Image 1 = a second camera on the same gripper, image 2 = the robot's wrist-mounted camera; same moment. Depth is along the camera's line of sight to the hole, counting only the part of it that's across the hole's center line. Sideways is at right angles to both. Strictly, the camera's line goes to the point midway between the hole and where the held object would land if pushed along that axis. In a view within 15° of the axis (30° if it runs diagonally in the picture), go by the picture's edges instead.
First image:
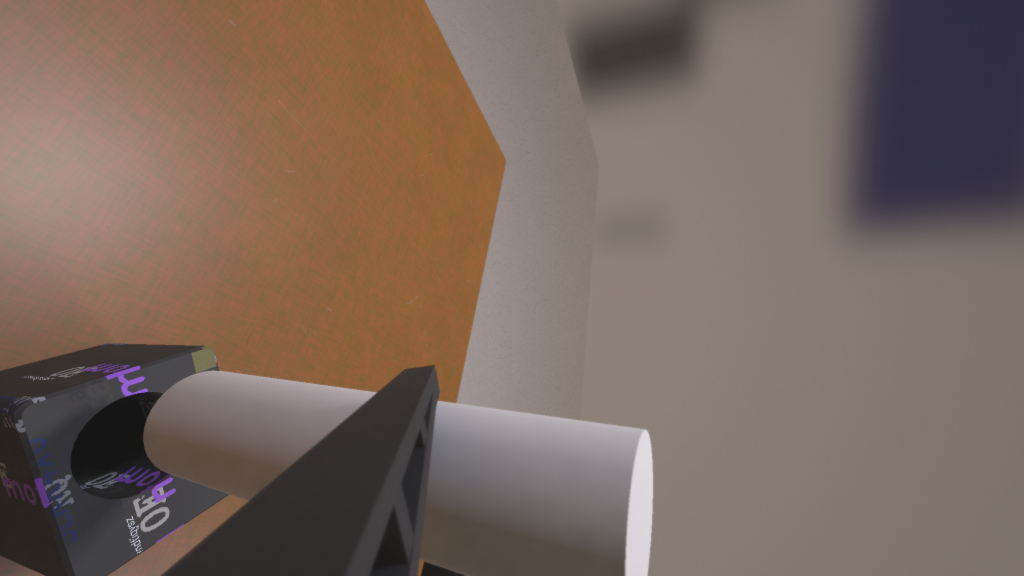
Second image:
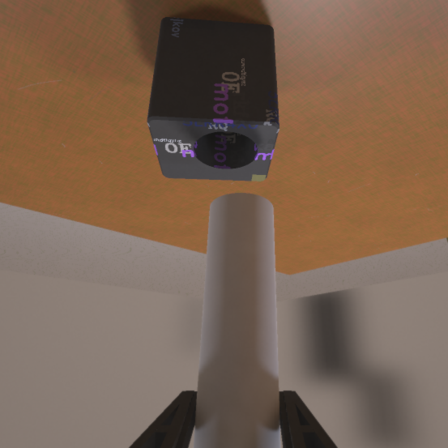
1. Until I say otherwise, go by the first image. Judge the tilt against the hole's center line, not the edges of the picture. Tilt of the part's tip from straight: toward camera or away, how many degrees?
Away, 2°
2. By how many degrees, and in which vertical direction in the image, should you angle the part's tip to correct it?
3° down
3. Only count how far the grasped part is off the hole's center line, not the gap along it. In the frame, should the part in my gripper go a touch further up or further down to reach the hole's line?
down
